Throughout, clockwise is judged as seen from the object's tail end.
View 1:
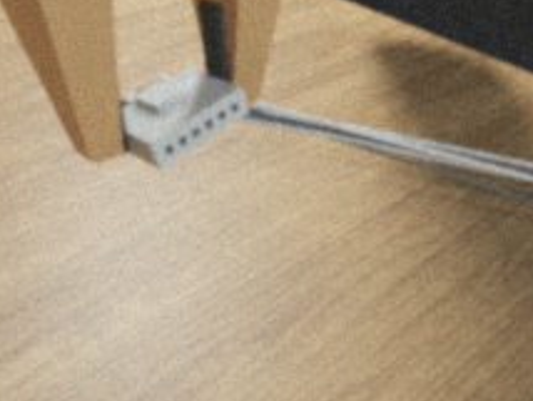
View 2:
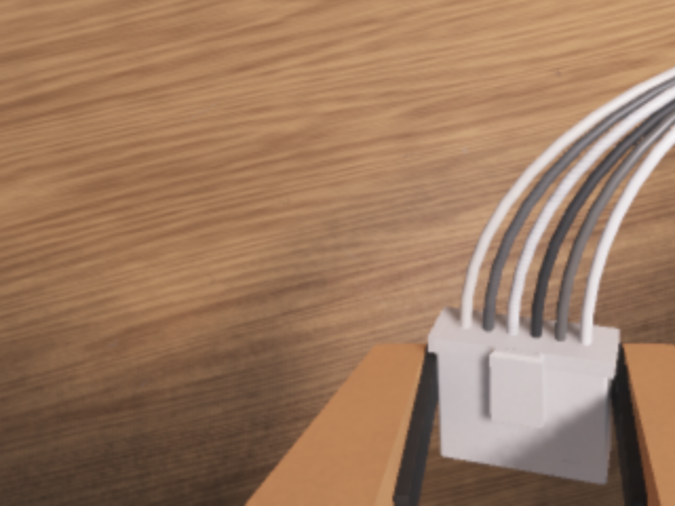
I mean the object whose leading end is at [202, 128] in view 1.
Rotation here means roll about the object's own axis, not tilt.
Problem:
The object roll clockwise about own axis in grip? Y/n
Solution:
yes

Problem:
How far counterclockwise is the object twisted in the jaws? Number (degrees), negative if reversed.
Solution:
-11.7

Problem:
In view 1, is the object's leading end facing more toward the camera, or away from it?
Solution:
toward
